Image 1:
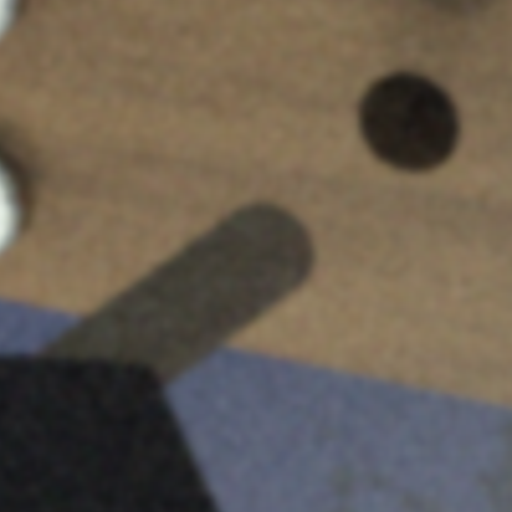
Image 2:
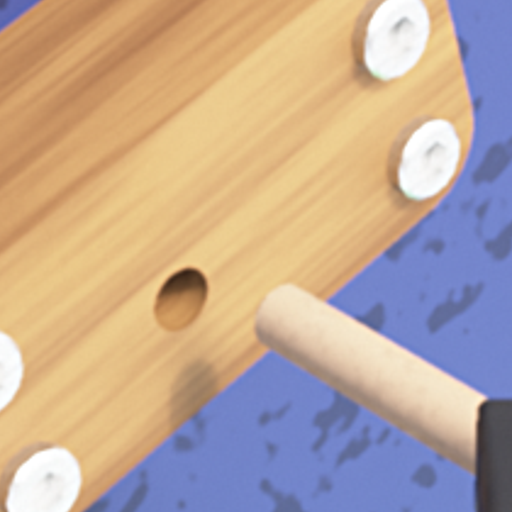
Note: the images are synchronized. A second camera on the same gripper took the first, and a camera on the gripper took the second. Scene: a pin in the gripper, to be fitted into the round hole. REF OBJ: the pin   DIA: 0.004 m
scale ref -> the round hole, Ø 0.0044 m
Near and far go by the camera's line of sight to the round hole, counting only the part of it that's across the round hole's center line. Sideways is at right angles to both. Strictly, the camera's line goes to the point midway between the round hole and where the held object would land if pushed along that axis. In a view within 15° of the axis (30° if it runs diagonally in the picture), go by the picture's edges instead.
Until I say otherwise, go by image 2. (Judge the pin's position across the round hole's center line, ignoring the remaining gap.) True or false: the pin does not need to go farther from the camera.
False
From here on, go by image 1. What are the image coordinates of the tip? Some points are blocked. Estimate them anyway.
(272, 245)
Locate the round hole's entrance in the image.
(408, 122)
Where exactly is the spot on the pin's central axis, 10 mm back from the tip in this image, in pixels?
(142, 340)
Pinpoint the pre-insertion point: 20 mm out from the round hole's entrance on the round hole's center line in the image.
(154, 304)
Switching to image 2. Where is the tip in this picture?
(274, 312)
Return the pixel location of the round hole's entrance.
(181, 299)
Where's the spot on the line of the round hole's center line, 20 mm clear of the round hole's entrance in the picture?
(400, 436)
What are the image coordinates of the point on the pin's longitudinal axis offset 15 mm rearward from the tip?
(451, 419)
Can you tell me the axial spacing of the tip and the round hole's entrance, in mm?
8.4 mm
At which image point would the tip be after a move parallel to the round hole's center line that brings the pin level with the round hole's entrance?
(186, 259)
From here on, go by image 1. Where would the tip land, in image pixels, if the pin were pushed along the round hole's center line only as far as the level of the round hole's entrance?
(373, 171)
